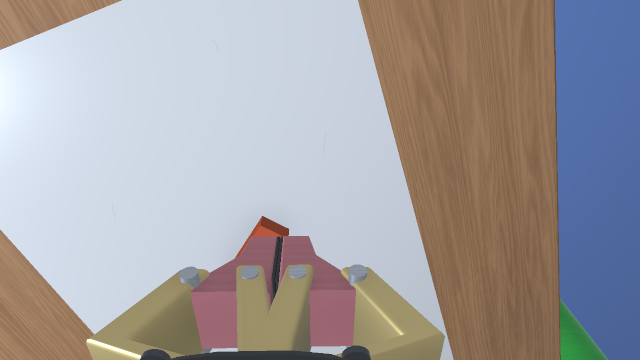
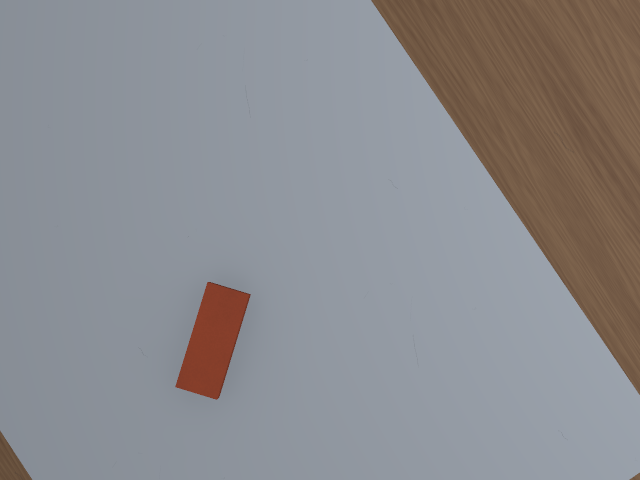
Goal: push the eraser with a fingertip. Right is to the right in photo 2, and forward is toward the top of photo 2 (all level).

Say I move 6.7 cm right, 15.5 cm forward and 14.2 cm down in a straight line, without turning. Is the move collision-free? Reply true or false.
false
